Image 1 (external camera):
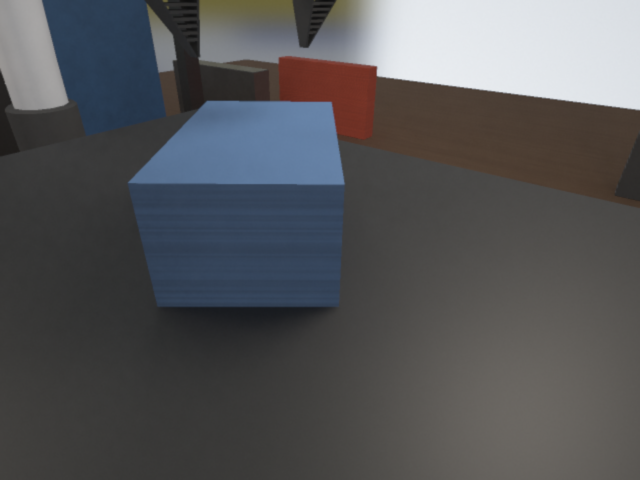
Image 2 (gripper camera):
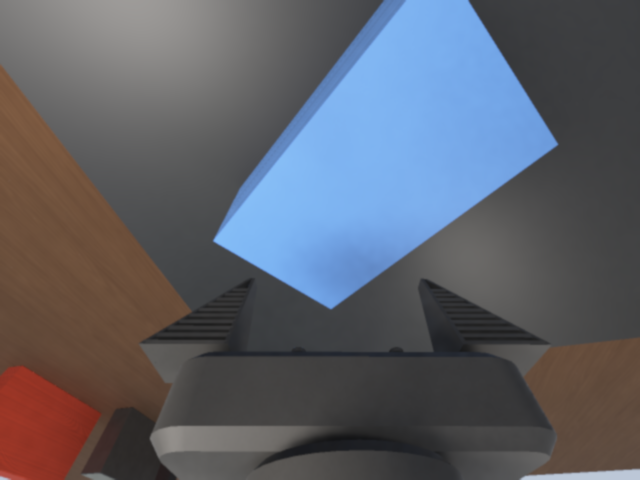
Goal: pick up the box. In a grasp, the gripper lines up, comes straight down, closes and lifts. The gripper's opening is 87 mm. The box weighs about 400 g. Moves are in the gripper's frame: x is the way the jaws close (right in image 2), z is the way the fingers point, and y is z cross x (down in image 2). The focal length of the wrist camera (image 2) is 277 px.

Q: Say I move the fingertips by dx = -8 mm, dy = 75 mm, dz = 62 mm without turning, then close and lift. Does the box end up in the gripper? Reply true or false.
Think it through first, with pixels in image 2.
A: Open fingertips: (271, 292) and (370, 292)
Their height above the table: 66 mm
Way in: clear.
The fingers overlap it by 14 mm from their tips.
They meet a corner or a slope.
That's too steep for friction to hold.
Answer: false
